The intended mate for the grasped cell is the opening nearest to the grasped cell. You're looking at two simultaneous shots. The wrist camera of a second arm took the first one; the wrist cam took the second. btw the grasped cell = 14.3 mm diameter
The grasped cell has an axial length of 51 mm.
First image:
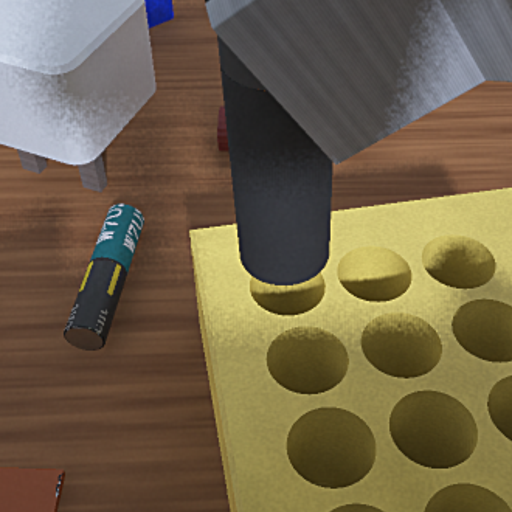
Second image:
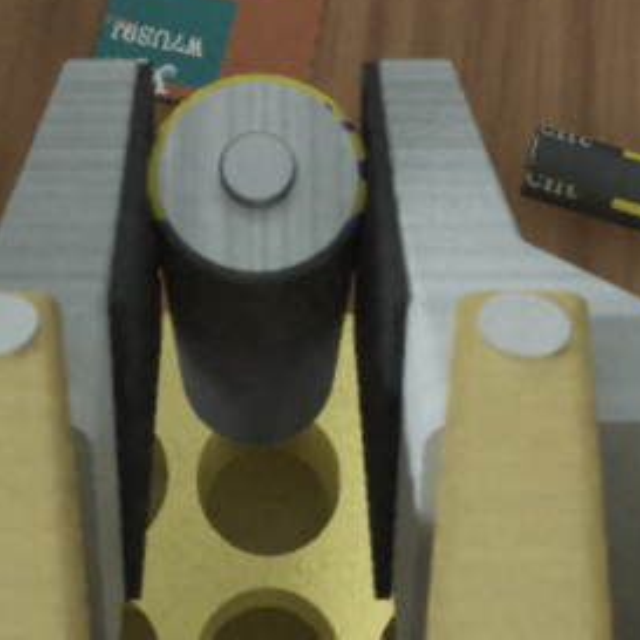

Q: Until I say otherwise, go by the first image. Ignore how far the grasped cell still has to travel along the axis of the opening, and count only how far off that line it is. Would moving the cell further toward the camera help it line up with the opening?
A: No
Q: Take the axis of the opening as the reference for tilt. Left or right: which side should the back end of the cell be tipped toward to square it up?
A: Right
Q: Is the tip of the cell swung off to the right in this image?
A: Yes.
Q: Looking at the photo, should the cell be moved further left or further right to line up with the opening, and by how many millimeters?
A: Further right, 4.9 mm
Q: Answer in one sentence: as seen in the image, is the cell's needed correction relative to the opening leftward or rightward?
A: Its needed correction is rightward.
